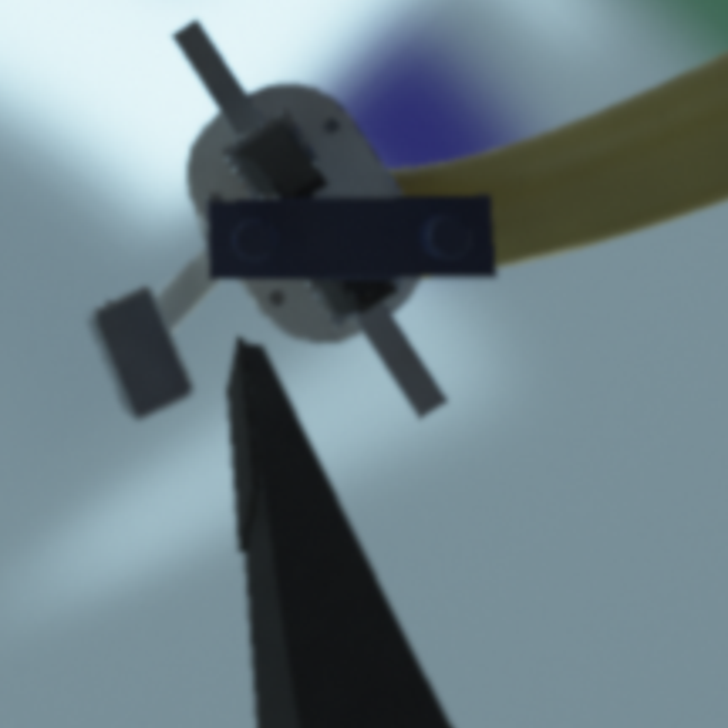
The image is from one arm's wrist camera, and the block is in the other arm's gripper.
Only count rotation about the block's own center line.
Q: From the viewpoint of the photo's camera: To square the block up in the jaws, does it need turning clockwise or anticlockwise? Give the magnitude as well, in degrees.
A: Anticlockwise, 31°
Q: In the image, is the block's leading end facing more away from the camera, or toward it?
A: Toward
